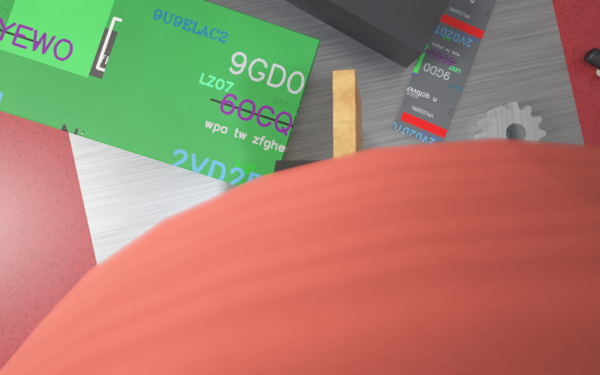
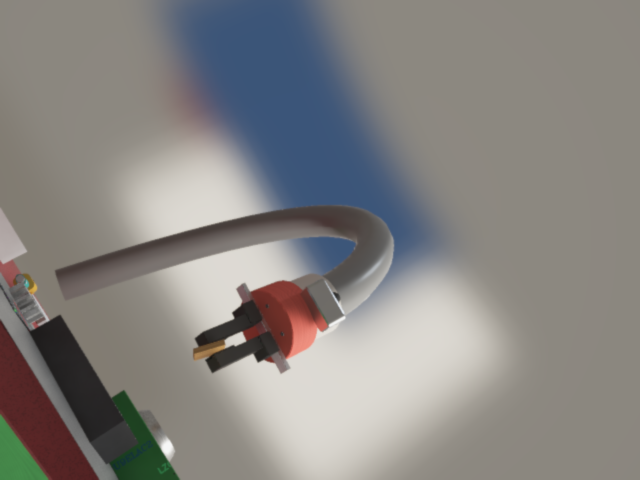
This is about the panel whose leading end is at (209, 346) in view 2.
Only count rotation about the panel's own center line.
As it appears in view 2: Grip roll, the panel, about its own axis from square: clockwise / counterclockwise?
clockwise
